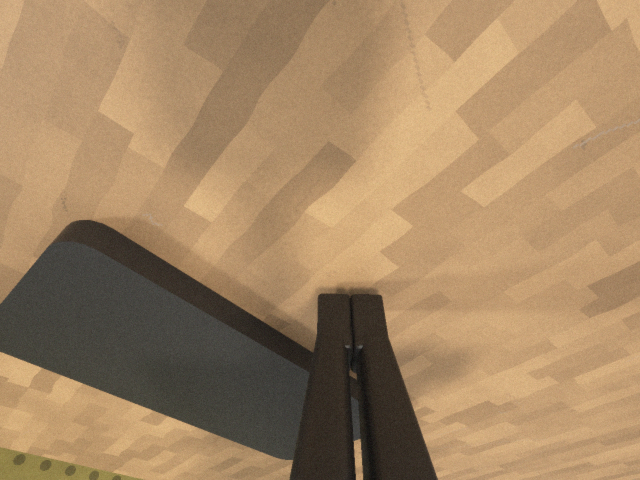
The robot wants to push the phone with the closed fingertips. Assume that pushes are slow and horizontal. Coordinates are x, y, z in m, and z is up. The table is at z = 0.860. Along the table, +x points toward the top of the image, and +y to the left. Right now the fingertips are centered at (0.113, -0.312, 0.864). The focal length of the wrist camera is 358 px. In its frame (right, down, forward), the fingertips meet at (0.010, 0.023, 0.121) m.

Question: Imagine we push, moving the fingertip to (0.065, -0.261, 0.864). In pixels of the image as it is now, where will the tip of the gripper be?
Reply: (222, 378)

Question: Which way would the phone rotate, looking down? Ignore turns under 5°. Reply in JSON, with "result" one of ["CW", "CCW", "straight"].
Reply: {"result": "straight"}
